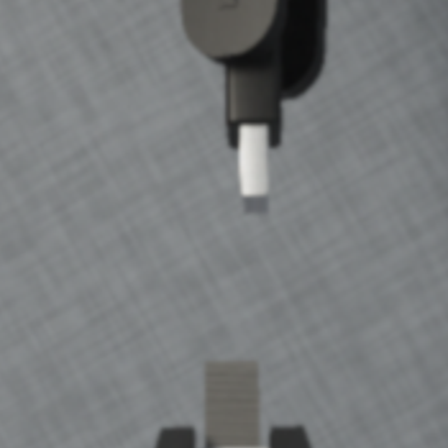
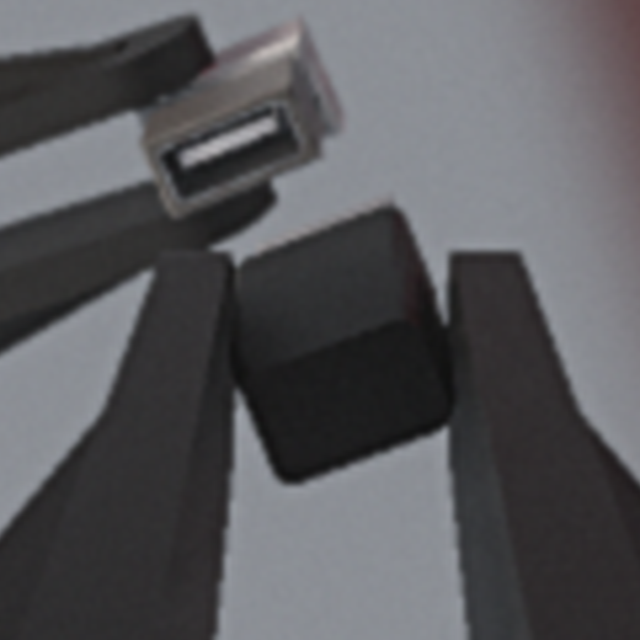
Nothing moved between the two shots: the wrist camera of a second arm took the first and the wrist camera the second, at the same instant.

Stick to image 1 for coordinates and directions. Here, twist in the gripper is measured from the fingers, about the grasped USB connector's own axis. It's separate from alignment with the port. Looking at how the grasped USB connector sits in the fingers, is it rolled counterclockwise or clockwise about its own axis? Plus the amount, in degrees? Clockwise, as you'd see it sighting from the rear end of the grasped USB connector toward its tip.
Counterclockwise, 21°
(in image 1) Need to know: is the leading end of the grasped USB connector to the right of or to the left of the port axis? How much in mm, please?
Right, 4 mm
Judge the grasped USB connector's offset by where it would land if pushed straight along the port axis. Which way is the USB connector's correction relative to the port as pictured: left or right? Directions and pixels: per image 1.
Left
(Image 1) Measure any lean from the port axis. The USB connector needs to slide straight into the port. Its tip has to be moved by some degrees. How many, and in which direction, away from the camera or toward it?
2 degrees, away from the camera.
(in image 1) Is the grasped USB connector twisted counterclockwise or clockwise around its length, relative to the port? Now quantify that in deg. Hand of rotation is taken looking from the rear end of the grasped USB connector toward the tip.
Clockwise, 2°
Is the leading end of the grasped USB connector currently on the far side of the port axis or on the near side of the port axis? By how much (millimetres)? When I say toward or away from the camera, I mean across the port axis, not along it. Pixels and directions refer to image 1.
Far side, 9 mm
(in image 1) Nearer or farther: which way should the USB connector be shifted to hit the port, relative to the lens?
Nearer
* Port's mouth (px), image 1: (231, 365)
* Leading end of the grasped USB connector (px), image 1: (255, 205)
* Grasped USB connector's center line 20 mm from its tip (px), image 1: (253, 91)
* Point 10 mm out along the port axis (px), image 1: (230, 301)
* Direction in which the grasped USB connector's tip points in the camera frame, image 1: [0.01, 0.98, -0.18]
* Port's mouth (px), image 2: (230, 152)
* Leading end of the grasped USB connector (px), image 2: (331, 242)
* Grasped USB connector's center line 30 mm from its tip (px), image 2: (342, 358)
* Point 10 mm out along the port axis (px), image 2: (225, 179)
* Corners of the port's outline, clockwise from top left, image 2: (158, 152), (281, 101), (303, 151), (180, 202)
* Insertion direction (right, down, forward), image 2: [0.03, -0.17, 0.99]
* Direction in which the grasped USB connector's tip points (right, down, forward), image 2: [0.00, -0.15, 0.99]
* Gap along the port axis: 28 mm
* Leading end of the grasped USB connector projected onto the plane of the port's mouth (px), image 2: (333, 159)
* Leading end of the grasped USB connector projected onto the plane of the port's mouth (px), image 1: (258, 369)
